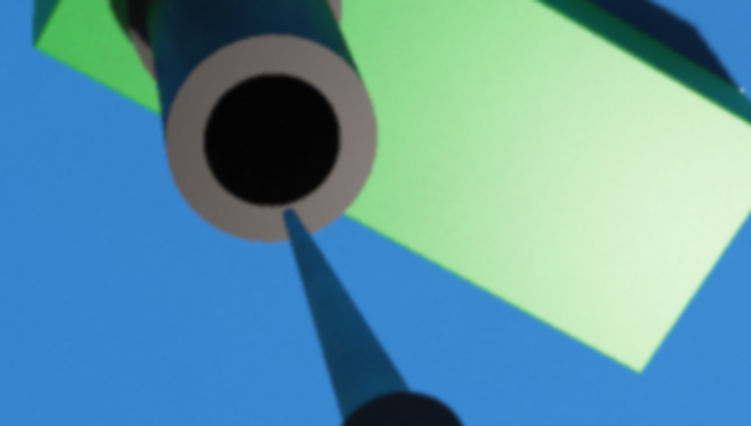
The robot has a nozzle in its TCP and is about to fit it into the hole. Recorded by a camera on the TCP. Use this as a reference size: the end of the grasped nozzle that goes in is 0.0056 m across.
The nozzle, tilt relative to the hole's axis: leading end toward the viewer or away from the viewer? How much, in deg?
1.0° toward
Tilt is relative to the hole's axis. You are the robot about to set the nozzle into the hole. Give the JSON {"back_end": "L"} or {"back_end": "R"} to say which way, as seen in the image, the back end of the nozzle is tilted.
{"back_end": "R"}
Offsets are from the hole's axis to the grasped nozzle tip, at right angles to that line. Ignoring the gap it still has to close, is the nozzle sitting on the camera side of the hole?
Yes
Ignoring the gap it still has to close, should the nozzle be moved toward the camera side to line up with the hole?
No
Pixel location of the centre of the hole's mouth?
[272, 140]
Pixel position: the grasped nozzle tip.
[289, 214]
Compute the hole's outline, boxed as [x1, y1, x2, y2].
[203, 73, 340, 206]
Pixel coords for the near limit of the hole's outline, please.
[253, 75]
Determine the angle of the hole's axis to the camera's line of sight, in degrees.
17.4
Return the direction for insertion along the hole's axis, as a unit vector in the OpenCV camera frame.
[-0.06, -0.45, 0.89]
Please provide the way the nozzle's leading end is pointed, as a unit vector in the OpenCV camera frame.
[-0.12, -0.44, 0.89]
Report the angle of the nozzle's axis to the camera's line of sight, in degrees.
20.3
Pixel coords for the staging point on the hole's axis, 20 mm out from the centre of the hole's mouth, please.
[292, 212]
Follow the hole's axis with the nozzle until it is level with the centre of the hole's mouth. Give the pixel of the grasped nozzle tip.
[266, 131]
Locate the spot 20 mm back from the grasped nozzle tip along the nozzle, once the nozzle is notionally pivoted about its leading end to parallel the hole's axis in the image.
[313, 301]
